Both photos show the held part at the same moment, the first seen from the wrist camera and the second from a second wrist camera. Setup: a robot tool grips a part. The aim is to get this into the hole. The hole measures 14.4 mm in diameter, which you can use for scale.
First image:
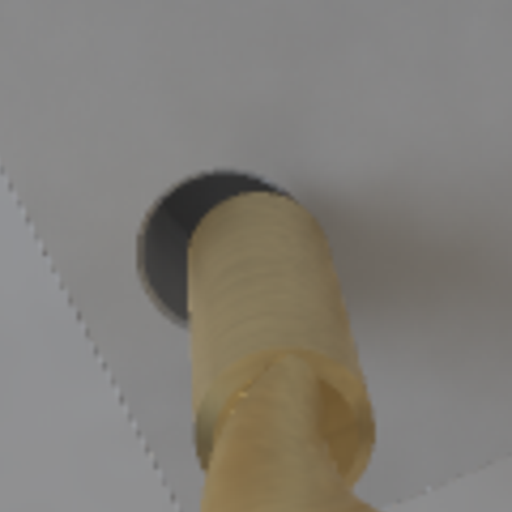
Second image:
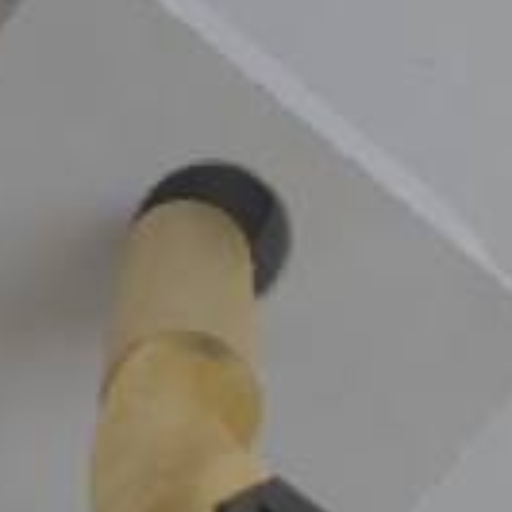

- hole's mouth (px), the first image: (225, 254)
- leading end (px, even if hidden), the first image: (258, 257)
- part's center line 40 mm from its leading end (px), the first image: (285, 433)
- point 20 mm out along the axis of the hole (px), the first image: (220, 342)
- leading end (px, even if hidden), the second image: (185, 260)
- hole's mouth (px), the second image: (210, 240)
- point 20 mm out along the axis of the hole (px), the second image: (216, 287)
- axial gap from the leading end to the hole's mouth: 1.8 mm
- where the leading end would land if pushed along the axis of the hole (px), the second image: (185, 256)
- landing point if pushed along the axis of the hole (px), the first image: (258, 250)
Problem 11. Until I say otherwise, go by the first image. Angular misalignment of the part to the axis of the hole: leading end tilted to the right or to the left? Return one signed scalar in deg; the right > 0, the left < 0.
-3
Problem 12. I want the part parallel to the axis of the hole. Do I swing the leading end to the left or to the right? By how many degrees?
right, 3°
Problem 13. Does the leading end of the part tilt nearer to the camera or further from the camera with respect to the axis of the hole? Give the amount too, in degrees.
further, 3°
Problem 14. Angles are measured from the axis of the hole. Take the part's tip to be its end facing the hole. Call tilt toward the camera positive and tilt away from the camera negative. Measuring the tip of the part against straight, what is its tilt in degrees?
-3°
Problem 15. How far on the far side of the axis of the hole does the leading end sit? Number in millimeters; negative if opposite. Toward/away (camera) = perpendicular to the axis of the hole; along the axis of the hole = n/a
-0.5
